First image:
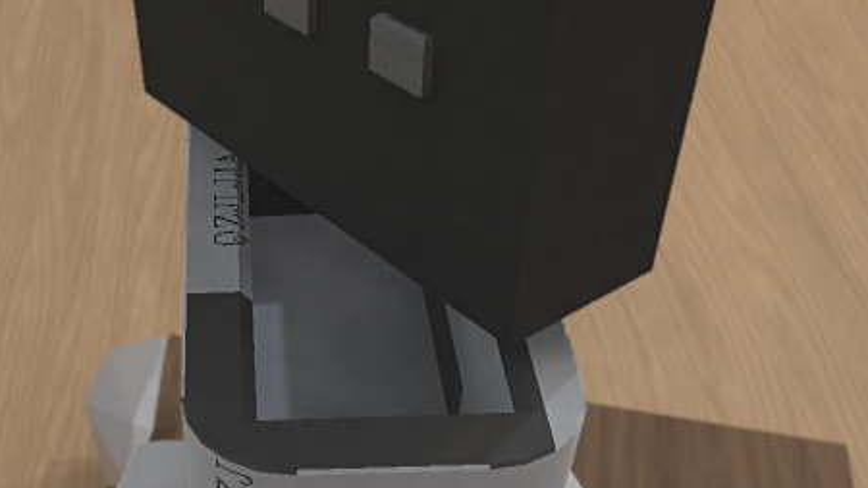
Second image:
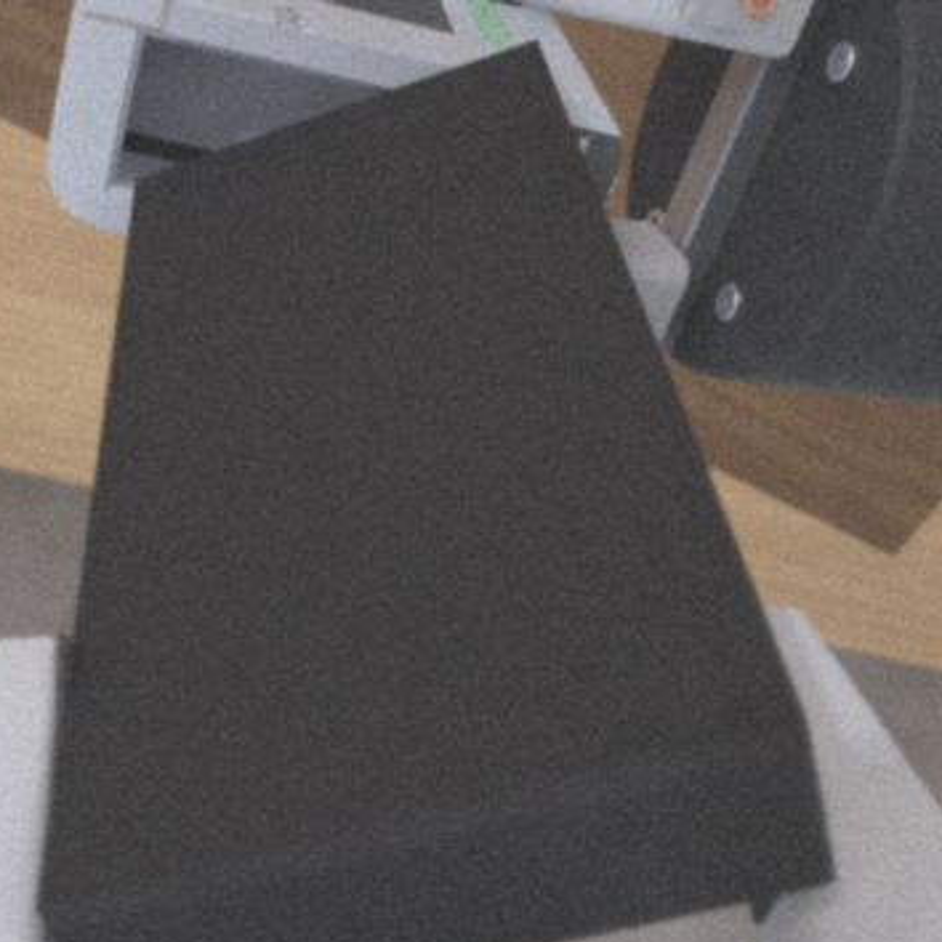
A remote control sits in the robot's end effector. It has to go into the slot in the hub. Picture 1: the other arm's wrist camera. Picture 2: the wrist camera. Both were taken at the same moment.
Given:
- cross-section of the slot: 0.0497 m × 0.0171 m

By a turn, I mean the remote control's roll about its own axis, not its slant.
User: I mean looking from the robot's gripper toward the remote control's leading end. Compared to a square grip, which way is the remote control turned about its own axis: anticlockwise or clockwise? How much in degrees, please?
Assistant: Anticlockwise, 17.3°
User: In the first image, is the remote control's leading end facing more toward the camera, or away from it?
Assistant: Away
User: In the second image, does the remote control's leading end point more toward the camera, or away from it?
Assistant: Away
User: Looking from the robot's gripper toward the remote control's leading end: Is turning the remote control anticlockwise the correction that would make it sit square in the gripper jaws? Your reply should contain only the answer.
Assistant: No
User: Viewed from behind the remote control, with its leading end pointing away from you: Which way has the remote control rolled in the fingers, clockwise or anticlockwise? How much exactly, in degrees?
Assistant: Anticlockwise, 17.3°
